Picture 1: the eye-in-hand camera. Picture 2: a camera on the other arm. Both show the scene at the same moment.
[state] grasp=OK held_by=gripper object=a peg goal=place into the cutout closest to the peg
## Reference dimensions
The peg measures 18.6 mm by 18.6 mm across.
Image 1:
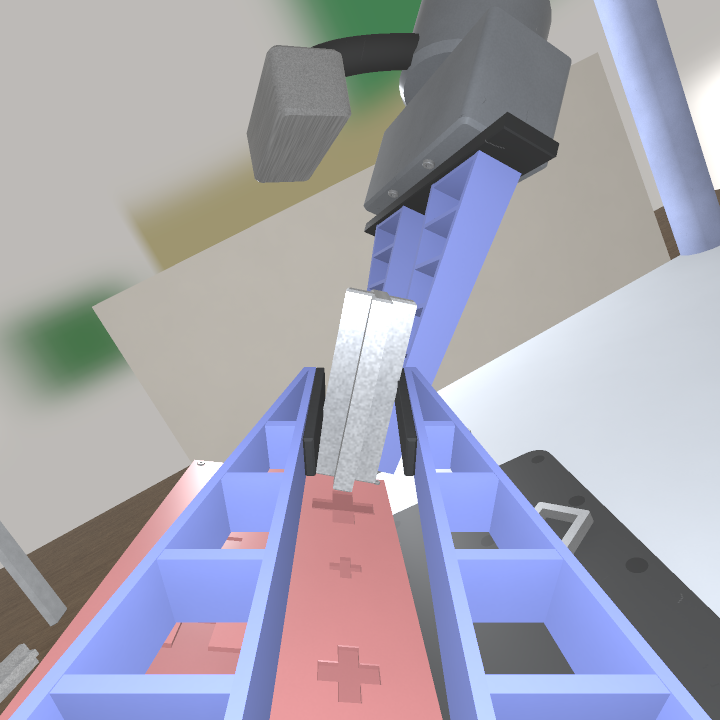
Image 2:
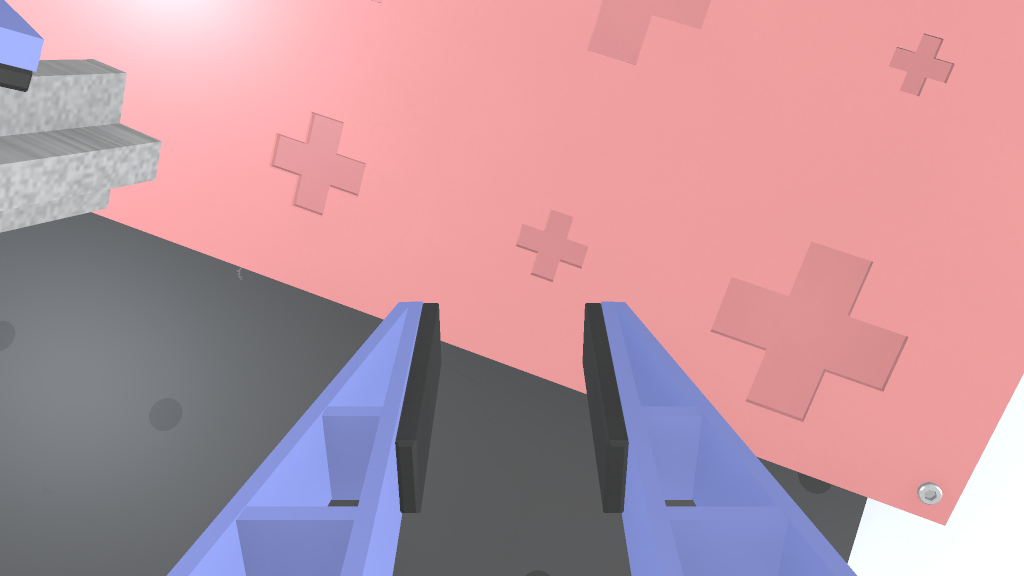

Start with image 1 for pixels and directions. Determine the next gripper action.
Swing the peg's tail end 4° left and 5° away from the camera, pivoting on its leading end. Turn it 2° counterclockwise, as seen from its tail end. Shift the peg 11.2 mm right and 2.0 mm away from the camera. Then push it straight in.
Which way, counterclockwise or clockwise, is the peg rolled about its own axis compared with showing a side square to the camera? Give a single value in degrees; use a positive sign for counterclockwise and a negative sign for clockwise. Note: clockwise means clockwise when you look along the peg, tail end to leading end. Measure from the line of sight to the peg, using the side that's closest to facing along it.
4
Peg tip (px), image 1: (343, 474)
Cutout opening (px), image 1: (349, 672)
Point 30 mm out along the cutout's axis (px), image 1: (362, 590)
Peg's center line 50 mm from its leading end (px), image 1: (378, 308)
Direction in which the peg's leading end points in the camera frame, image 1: [-0.20, 0.94, 0.26]
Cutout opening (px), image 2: (316, 165)
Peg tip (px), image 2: (104, 135)
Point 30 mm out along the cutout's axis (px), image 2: (242, 182)
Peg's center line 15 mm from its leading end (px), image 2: (6, 147)
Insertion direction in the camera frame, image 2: [0.22, -0.24, 0.94]
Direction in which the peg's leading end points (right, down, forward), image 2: [0.32, -0.26, 0.91]
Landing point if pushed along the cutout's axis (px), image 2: (325, 111)
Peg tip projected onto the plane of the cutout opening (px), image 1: (314, 671)
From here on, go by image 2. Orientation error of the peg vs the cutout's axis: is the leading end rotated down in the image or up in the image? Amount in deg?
0°
